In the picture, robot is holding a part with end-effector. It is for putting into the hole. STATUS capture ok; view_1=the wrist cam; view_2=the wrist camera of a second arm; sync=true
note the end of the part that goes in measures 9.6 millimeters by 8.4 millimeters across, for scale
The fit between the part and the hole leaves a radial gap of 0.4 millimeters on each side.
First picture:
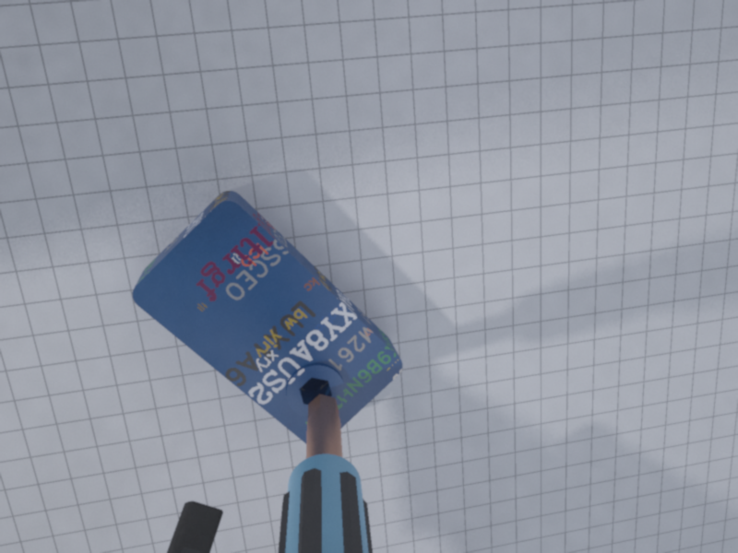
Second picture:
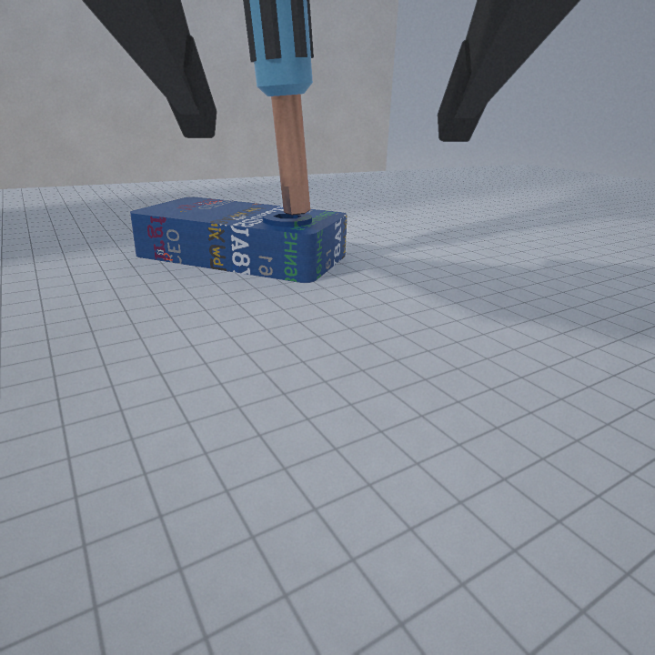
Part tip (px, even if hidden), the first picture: (323, 407)
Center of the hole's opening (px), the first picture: (315, 392)
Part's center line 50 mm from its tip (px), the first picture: (325, 509)
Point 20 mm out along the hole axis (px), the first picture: (323, 425)
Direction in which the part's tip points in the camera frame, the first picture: [-0.08, -0.29, 0.95]
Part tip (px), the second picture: (297, 212)
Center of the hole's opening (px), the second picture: (287, 216)
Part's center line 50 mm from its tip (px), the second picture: (281, 52)
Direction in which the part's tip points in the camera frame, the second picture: [0.07, 0.90, 0.43]
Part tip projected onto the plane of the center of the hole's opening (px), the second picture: (297, 218)
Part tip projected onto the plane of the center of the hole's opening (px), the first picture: (322, 404)
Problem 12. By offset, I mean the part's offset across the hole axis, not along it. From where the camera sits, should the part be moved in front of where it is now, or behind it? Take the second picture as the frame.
behind
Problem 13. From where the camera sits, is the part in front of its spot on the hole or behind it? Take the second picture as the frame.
in front
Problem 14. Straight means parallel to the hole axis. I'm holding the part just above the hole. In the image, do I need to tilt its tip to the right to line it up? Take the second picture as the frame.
No
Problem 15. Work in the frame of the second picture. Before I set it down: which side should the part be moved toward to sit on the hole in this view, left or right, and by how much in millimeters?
Left, 4 millimeters
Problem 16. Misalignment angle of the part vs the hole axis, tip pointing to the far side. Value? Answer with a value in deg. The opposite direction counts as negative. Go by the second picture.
2
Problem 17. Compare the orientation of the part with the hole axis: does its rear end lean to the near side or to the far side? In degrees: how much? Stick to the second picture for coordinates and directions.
Near side, 2 degrees
